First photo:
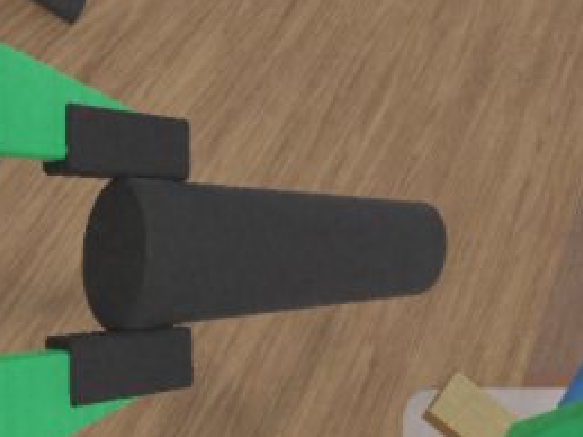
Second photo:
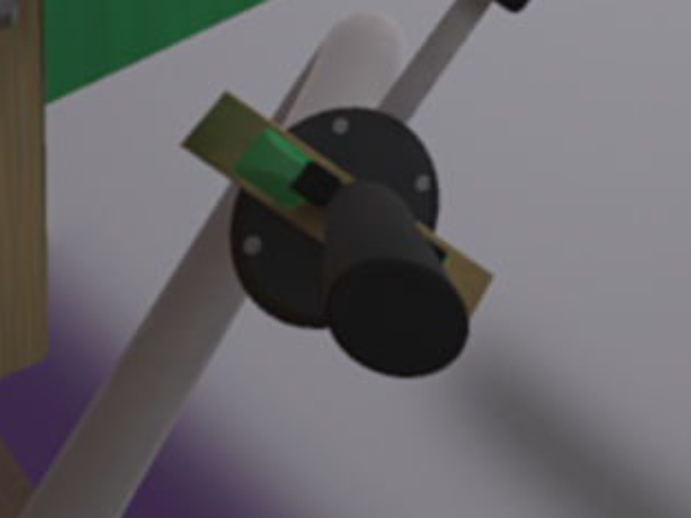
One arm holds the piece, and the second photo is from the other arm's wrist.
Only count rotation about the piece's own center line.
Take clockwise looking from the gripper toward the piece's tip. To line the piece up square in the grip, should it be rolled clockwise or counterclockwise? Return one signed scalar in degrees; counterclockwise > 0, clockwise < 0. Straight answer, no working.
+9
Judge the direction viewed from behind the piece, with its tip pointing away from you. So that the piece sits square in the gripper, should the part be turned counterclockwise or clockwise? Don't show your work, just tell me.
counterclockwise
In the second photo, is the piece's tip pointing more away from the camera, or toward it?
toward
